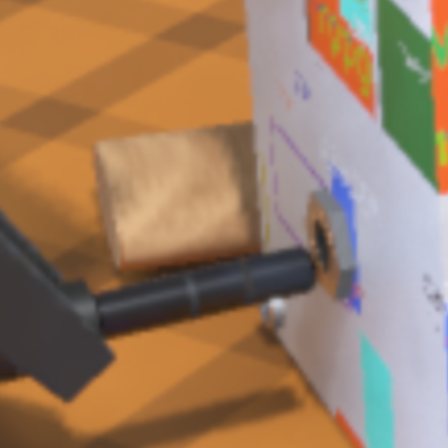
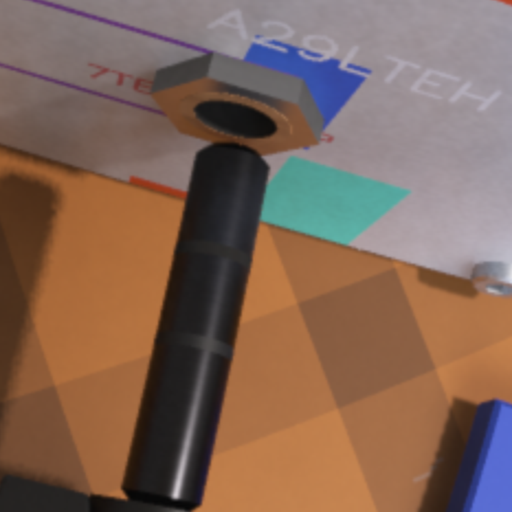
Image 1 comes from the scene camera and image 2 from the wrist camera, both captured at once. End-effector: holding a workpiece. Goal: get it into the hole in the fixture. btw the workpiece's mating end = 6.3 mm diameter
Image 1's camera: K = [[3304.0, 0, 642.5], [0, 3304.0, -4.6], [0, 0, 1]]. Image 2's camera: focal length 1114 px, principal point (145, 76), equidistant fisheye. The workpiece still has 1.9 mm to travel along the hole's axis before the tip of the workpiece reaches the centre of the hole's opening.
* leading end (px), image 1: (311, 267)
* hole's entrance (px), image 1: (322, 246)
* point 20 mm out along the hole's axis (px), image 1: (173, 277)
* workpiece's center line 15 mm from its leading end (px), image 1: (202, 293)
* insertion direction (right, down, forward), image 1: [0.92, -0.18, 0.36]
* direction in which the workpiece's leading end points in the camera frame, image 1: [0.90, -0.19, 0.39]
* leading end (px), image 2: (234, 152)
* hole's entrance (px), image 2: (235, 119)
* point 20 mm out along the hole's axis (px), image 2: (175, 352)
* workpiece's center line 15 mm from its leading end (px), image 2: (198, 324)
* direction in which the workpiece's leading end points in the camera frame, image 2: [0.22, -0.89, 0.41]
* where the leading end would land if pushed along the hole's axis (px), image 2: (239, 131)
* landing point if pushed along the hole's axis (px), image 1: (325, 264)
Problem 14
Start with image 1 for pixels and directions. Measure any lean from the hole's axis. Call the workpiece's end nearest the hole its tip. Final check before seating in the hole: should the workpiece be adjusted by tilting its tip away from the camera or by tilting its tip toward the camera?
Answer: It should be adjusted by tilting its tip 2° toward the camera.
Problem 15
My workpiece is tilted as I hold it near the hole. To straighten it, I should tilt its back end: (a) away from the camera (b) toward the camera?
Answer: a
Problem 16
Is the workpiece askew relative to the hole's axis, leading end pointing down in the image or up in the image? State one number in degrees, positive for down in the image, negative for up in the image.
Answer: -1
